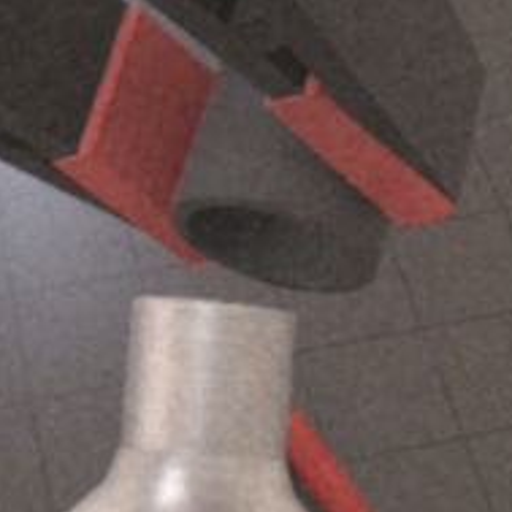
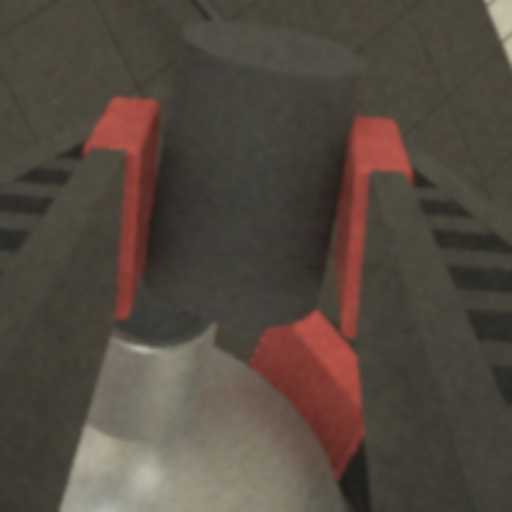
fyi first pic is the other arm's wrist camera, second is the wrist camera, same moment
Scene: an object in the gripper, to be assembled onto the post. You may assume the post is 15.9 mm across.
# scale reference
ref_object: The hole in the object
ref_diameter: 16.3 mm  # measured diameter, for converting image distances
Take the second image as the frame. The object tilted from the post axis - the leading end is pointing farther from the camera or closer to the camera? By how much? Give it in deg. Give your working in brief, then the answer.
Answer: If it were straight, the object would be seen about 47° from end-on
It's seen about 66° from end-on
Its back end leans 66 - 47 = 19° farther from the camera, so its leading end points closer to the camera
Answer: 19° closer
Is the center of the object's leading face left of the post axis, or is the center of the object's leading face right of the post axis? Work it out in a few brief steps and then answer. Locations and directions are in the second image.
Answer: Leading end at (229, 285), post at (151, 296)
Gap along the axis ≈ 5.1 mm
Pushed straight on, it lands at (221, 319)
Its miss has a component of 73.9 px right
Scale that way ≈ 8.92 px/mm
Offset = 73.9 / 8.92 = 8.3 mm
Answer: right
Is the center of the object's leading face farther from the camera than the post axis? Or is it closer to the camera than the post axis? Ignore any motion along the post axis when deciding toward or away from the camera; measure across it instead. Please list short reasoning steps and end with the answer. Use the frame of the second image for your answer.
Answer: The second image: leading end at (229, 285), post at (151, 296)
The first image: leading end at (270, 248), post at (214, 305)
Let g be the gap along the axis, d the offset away from the second image's camera, and s the offset to the right in the second image
s ≈ 8.3 mm
In the second image it looks 2.6 mm out along the axis: 0.72 g + 0.69 d - 0.03 s = 2.6
In the first image it looks 5.7 mm out along the axis: 1.0 g - 0.05 d + 0.06 s = 5.7
Solving: g = 5.1 mm, d = -1.2 mm
Answer: closer
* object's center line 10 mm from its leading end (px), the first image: (301, 153)
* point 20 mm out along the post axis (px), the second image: (177, 156)
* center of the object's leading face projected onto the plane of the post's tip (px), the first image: (266, 303)
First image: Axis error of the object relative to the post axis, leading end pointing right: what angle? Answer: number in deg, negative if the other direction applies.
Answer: -13
